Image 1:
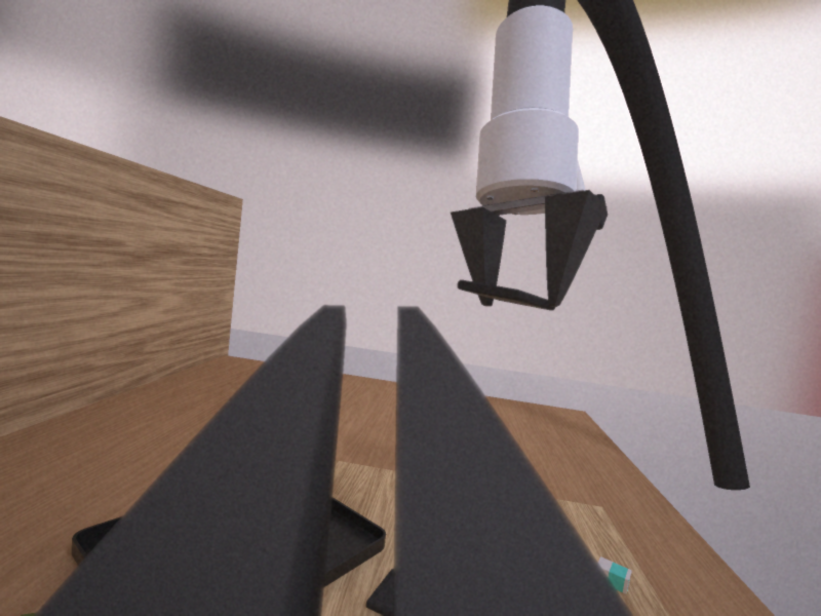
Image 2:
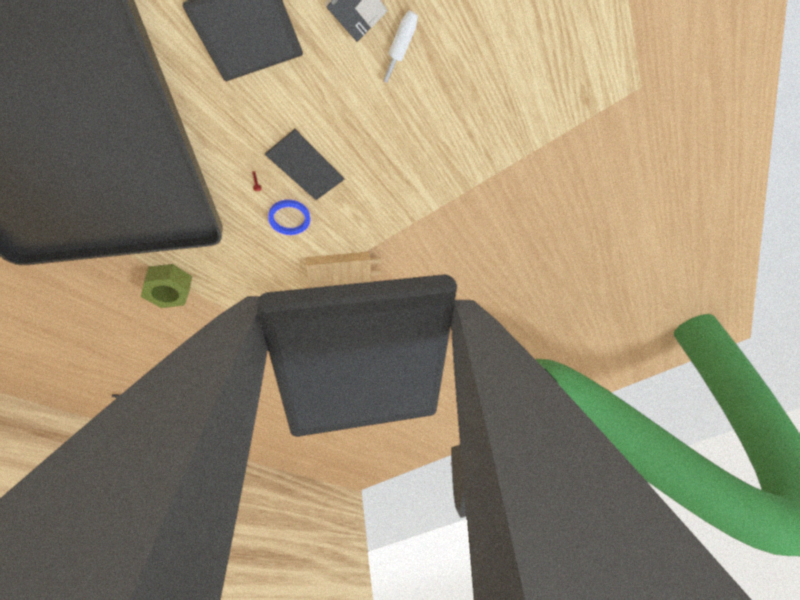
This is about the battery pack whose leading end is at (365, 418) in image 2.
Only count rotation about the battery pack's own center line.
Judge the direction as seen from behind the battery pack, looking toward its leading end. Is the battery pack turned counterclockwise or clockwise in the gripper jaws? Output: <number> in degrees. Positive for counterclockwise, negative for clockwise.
10

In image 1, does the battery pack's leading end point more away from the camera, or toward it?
toward
